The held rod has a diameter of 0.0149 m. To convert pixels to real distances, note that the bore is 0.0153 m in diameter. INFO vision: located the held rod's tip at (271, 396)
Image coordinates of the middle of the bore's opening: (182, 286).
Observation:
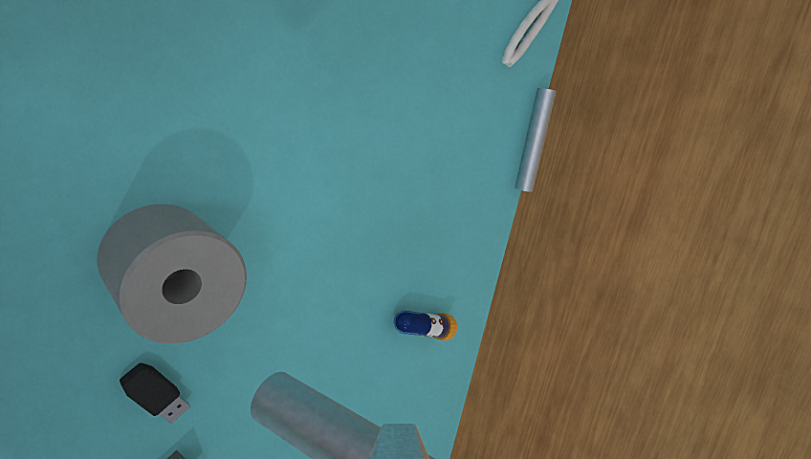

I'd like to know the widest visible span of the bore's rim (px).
41 px
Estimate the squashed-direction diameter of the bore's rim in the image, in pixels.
33 px
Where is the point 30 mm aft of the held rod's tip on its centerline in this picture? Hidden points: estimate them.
(352, 446)
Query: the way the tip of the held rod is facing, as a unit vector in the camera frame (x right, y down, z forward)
[-0.83, -0.25, 0.50]
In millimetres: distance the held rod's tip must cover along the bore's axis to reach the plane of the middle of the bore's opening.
81 mm
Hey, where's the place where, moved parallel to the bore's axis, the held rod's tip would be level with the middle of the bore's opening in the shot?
(180, 288)
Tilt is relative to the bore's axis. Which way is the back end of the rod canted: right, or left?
It's canted right.
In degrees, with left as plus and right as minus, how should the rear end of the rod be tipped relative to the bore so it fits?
+15°
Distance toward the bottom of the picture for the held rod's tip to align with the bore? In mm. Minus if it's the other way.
-1
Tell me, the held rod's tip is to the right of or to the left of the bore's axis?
left
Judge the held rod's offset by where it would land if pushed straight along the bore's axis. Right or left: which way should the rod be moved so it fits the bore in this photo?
right
